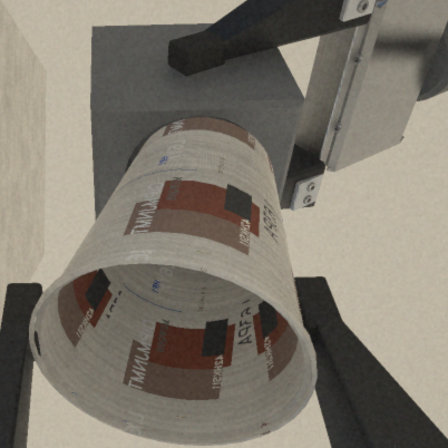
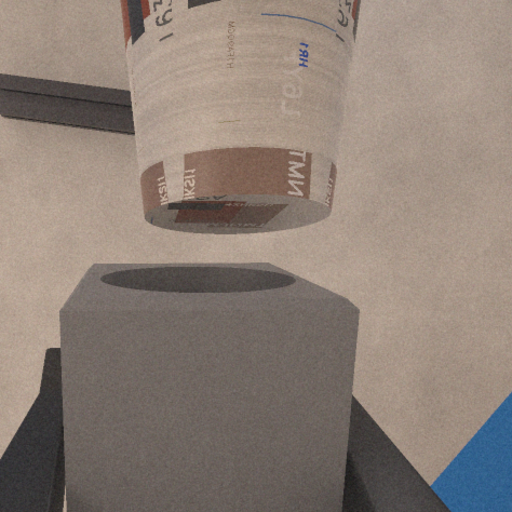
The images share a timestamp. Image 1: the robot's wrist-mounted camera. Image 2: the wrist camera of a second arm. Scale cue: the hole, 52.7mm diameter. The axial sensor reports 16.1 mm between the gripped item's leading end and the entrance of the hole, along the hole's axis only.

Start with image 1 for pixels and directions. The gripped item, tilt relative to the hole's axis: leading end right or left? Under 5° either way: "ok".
Right
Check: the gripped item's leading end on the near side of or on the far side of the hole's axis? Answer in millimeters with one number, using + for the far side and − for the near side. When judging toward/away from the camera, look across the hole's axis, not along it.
-9.6
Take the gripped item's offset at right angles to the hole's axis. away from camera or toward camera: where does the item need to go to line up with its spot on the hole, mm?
away from camera, 9.6 mm
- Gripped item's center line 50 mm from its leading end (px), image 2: [236, 31]
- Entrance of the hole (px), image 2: [196, 277]
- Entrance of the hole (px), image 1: [193, 177]
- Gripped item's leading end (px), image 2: [234, 217]
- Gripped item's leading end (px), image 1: [201, 180]
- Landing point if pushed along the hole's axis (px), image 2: [232, 277]
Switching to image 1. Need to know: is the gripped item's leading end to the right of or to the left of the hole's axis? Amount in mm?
Right, 2.8 mm
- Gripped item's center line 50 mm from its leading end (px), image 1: [182, 277]
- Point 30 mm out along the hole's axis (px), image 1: [203, 228]
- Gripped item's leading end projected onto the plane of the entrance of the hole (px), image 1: [196, 155]
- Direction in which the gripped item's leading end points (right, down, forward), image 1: [0.23, -0.68, 0.70]
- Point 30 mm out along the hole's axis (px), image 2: [198, 163]
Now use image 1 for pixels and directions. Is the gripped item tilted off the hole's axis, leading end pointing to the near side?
No
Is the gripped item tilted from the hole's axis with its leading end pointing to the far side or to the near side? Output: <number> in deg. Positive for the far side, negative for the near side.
+5
